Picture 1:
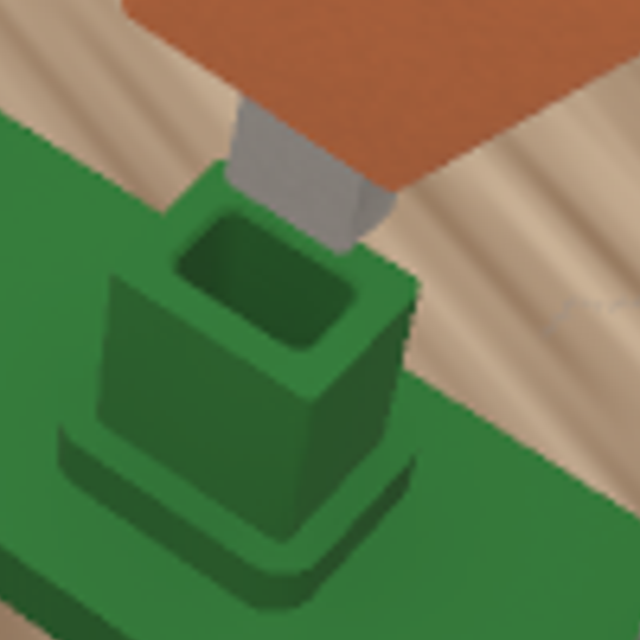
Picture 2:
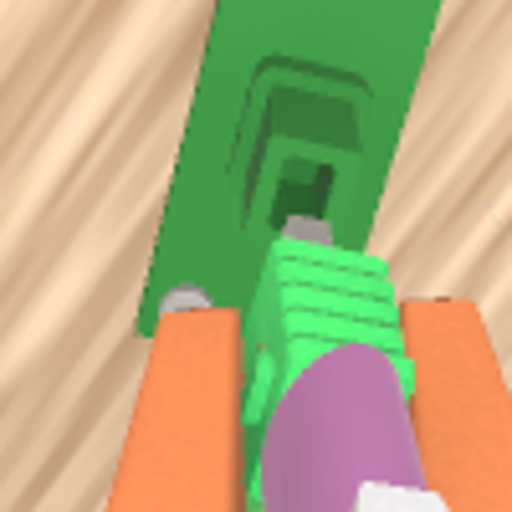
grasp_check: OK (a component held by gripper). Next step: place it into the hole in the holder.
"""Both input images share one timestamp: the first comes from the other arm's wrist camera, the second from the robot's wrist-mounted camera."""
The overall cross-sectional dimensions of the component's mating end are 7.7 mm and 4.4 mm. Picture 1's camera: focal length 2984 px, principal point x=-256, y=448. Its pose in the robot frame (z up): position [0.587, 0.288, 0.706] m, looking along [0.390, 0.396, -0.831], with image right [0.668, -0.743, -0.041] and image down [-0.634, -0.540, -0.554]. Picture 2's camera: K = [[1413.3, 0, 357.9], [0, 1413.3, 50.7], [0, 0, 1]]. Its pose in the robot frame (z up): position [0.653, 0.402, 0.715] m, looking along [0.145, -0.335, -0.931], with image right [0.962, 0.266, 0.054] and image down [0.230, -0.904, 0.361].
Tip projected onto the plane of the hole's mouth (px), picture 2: x=297, y=211
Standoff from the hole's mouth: 8 mm
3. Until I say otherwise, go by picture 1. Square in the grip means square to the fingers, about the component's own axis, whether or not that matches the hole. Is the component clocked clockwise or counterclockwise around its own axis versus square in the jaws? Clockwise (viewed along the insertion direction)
Clockwise
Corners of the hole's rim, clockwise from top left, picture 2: x=287, y=157, x=336, y=168, x=315, y=239, x=266, y=229
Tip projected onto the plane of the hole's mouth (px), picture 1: x=289, y=291
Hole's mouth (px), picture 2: x=301, y=199
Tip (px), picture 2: x=299, y=248
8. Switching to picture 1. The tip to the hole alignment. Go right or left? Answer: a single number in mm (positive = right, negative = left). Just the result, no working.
-1
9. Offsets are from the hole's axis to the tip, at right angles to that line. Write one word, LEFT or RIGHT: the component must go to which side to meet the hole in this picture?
LEFT
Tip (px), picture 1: x=307, y=195
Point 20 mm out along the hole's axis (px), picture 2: x=305, y=296
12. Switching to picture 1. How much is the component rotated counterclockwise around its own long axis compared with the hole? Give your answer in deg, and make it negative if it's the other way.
-1
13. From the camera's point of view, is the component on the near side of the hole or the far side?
The near side.
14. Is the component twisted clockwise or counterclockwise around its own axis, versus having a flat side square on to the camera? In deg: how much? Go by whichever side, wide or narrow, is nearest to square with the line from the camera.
Clockwise, 27°
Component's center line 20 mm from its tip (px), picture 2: x=318, y=360
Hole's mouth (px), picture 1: x=265, y=276
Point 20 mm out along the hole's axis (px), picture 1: x=309, y=21
